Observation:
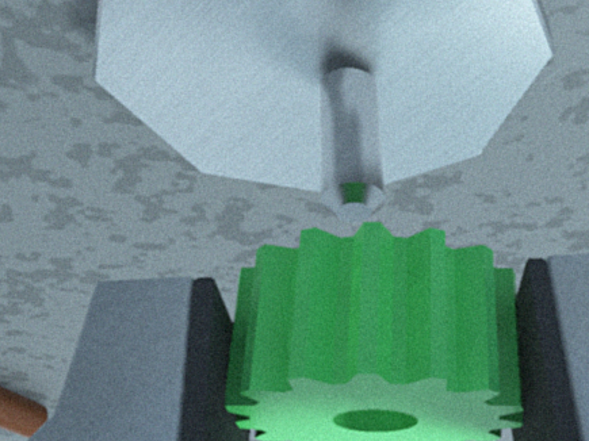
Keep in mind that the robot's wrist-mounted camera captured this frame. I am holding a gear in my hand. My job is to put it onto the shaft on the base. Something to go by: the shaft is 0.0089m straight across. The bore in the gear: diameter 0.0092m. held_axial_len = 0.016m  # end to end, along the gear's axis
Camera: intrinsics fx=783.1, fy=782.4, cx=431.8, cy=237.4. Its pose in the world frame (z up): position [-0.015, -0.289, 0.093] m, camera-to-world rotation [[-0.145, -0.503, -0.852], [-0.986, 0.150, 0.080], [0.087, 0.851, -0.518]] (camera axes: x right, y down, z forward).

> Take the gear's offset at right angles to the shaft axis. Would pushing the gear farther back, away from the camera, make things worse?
No

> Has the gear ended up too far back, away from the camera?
No

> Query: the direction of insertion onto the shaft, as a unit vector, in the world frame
[0.00, 0.00, -1.00]

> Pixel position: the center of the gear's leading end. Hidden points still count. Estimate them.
[379, 289]

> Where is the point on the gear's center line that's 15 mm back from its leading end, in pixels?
[375, 416]

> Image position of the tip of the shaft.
[353, 212]

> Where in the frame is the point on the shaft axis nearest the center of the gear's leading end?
[358, 323]

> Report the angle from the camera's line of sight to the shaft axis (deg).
57 degrees

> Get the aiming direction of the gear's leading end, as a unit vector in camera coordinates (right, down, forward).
[0.00, -0.88, 0.47]

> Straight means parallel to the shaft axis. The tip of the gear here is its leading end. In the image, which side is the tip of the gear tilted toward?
Right

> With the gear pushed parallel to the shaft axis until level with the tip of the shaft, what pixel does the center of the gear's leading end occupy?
[372, 173]

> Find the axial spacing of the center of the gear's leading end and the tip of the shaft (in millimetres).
16.7 mm

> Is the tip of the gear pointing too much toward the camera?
Yes

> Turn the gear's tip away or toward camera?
away

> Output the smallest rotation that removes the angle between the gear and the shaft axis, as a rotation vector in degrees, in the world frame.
[5, 2, 0]

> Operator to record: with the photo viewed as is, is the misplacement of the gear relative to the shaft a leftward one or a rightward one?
Rightward

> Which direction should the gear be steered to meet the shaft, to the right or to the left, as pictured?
It should be steered to the left.

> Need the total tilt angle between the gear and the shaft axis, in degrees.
6 degrees
